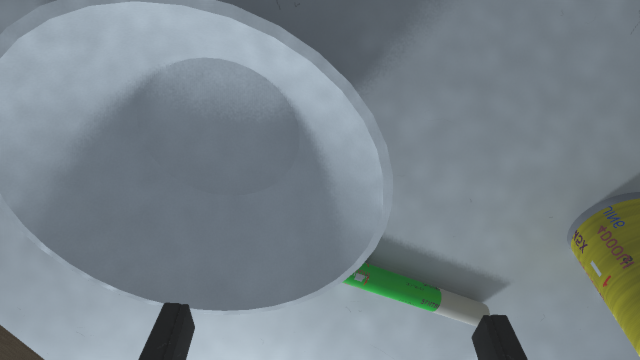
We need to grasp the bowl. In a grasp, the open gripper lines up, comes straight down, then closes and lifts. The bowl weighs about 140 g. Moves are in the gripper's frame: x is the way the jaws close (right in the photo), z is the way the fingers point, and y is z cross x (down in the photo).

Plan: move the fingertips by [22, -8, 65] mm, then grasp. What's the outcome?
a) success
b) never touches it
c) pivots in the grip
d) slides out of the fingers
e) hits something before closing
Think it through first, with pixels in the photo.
Open fingertips: [281, 170] and [486, 179]
Their height above the table: 27 mm
Way in: clear.
The fingers overlap it by 25 mm from their tips.
Width at the pads: 22 mm
Once gripped, the pads press on it about 20° from head-on.
Weight: about 140 g
Center of mass: [211, 157], 65 mm horizontally from the middle of where it's gripped
That's more twist than the pads can resist.
Answer: c

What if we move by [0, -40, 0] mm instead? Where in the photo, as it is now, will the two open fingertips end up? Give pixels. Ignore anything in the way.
[166, 224] and [523, 239]

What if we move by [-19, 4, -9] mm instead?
[121, 348] and [419, 358]
